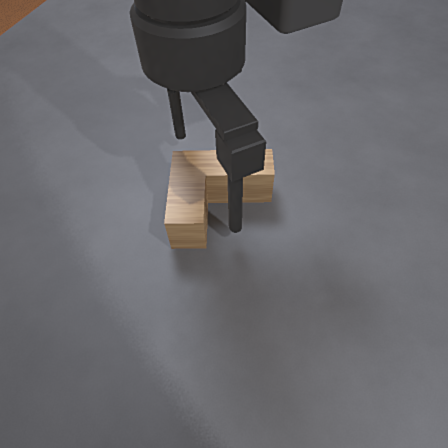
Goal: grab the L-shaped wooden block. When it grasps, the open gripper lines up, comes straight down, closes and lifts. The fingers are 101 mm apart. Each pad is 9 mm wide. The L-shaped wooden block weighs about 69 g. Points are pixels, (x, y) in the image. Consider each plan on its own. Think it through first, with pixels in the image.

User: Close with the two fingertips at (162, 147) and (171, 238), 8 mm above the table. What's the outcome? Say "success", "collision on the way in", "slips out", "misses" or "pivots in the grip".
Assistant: Way in: a finger hits the L-shaped wooden block at (173, 223).
Answer: collision on the way in

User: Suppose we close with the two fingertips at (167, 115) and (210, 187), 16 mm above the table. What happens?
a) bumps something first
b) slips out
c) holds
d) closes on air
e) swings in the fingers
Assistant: Way in: a finger hits the L-shaped wooden block at (205, 175).
Answer: a
